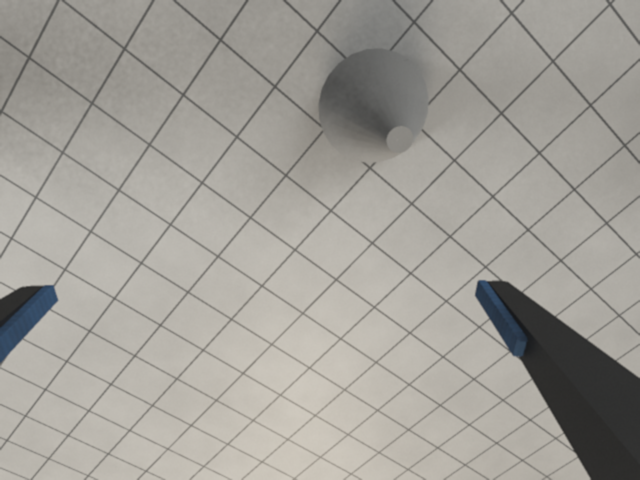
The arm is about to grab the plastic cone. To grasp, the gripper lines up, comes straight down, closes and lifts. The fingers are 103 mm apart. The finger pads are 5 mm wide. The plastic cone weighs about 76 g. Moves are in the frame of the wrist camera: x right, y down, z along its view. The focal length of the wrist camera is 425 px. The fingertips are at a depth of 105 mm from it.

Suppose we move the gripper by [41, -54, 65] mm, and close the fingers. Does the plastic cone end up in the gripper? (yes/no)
yes
